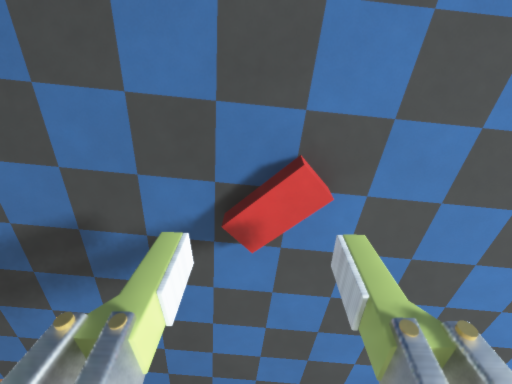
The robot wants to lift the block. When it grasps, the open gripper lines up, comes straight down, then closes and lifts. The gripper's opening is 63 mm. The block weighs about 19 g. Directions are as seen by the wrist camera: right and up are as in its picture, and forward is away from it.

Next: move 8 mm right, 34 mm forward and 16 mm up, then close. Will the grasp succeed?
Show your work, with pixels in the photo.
Open fingertips: (219, 207) and (328, 208)
Their height above the table: 6 mm
Way in: clear.
The fingers overlap it by 8 mm from their tips.
Width at the pads: 58 mm
Once gripped, the pads press on it head-on.
Weight: about 19 g
Center of mass: (275, 207), 1 mm horizontally from the middle of where it's gripped
The pads can hold that.
Answer: Yes
